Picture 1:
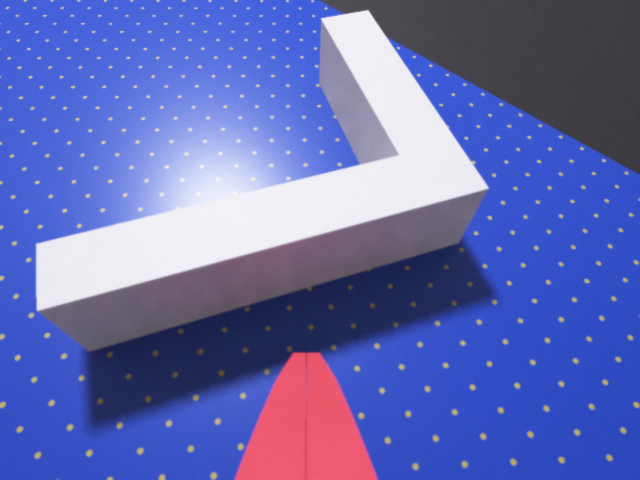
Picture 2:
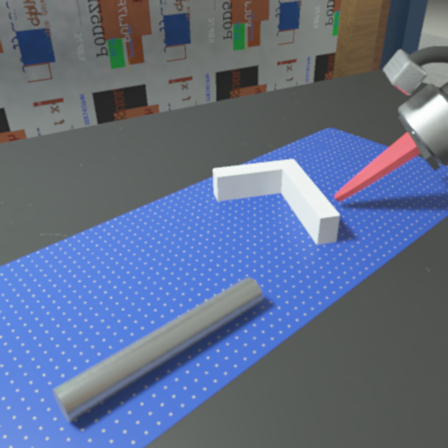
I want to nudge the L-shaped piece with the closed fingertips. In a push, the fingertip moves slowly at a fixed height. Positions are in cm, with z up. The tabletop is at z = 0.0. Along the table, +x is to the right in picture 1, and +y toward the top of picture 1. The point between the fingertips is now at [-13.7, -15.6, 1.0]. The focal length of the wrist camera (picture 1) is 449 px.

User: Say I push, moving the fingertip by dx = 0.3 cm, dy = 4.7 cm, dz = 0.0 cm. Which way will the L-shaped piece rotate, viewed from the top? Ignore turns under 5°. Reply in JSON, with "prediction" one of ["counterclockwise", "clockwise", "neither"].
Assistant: {"prediction": "neither"}

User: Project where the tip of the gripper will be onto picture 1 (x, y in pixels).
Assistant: [318, 220]

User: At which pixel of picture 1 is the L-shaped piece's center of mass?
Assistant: [320, 185]

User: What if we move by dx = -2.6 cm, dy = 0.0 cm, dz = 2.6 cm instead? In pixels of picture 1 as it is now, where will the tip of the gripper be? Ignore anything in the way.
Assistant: [192, 325]
